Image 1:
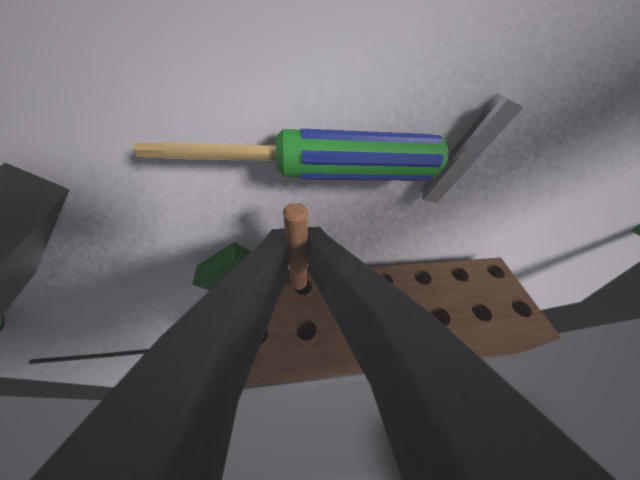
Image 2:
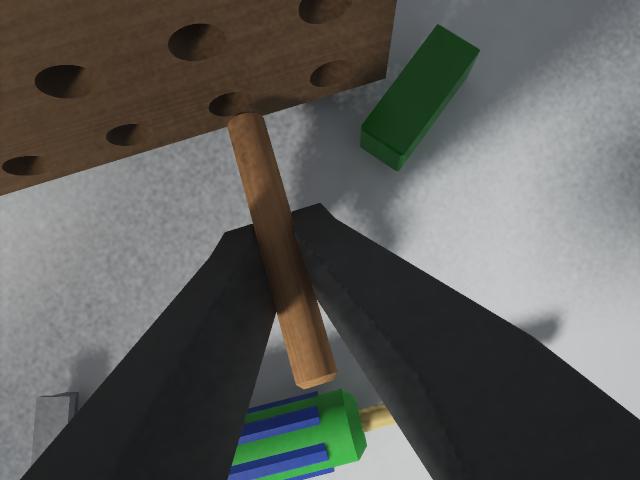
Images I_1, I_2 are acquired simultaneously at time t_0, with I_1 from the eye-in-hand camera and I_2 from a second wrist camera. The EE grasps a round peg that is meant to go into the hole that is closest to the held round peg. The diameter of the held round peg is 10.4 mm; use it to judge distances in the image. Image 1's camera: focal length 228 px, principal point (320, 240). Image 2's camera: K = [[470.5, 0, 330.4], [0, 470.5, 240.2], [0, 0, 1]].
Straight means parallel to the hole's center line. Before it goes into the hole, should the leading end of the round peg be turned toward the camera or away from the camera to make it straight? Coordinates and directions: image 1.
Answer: toward

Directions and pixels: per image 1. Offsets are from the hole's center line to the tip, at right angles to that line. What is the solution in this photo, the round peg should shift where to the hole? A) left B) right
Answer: B
